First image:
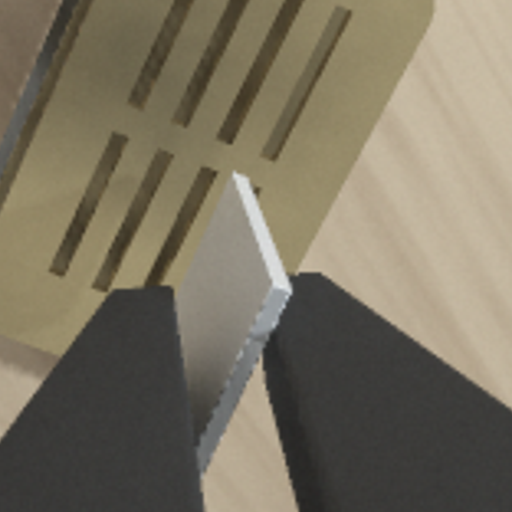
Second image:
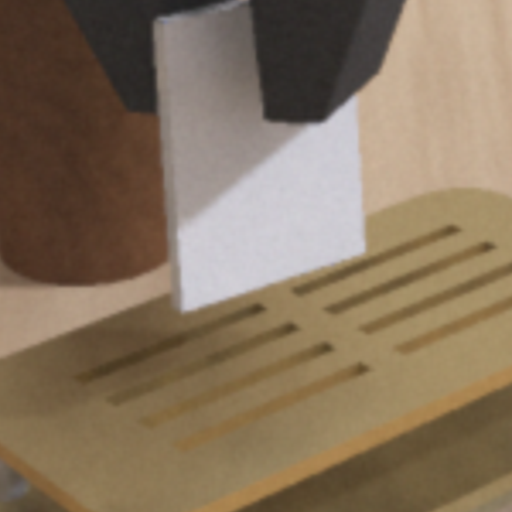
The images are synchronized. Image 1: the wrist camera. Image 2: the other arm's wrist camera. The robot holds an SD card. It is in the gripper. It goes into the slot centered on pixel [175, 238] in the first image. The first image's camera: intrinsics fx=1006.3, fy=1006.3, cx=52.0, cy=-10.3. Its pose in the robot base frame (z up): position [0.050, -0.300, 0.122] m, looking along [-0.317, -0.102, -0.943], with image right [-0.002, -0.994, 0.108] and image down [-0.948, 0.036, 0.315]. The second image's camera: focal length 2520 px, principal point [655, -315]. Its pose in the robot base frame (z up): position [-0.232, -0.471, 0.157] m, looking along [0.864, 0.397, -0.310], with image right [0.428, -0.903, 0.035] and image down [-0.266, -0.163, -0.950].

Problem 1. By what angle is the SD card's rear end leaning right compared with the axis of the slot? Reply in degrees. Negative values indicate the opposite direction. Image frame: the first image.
-1

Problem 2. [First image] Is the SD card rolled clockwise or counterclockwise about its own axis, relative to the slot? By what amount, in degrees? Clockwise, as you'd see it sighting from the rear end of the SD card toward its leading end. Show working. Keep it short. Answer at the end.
Across its leading end, its midline runs from [196, 249] to [210, 254]
Matched to the slot, that would run from [196, 249] to [210, 255]
So it's rolled about 1° counterclockwise
Answer: Counterclockwise, 1°

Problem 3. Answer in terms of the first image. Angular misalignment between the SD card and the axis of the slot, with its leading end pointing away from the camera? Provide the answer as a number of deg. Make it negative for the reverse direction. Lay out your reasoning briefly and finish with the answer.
If it were straight, the SD card would be seen about 31° from end-on
It's seen about 26° from end-on
Its rear end leans 31 - 26 = 5° closer to the camera, so its leading end points farther from the camera
Answer: 5

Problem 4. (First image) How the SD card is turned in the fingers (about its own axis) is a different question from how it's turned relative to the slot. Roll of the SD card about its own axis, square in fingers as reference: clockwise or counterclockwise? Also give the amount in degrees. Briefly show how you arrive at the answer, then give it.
Across its leading end, its midline runs from [196, 249] to [210, 254]
Square in the fingers, that would run from [195, 252] to [211, 251]
So it's rolled about 28° clockwise
Answer: Clockwise, 28°

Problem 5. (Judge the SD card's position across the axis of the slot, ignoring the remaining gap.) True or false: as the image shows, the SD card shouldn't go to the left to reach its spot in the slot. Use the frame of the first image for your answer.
False

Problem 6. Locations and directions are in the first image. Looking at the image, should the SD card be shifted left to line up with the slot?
Yes

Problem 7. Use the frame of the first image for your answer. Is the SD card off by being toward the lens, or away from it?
Toward the lens, 3.4 mm.

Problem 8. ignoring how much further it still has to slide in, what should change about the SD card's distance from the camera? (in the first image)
make it farther
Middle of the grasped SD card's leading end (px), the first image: [203, 252]
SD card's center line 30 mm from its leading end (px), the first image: [233, 376]
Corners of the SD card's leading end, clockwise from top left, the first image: [231, 171], [246, 176], [176, 330], [162, 325]
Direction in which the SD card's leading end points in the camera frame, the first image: [0.04, -0.18, 0.98]
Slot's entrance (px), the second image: [239, 384]
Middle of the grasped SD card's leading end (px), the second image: [271, 280]
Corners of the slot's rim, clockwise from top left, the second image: [136, 420], [324, 341], [337, 348], [148, 429]
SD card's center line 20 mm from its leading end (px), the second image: [260, 105]
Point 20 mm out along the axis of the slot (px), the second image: [224, 216]
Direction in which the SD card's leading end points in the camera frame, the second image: [0.04, 0.99, 0.12]
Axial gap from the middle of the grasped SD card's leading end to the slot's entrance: 10.8 mm
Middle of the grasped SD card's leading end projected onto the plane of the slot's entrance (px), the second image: [279, 370]
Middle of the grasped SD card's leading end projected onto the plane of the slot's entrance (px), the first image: [192, 213]

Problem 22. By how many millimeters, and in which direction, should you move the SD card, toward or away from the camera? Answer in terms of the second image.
1.9 mm toward the camera

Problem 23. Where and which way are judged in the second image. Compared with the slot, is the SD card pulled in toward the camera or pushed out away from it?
Pushed out

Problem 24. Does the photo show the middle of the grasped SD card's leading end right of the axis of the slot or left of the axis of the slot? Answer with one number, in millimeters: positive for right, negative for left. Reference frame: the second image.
4.5
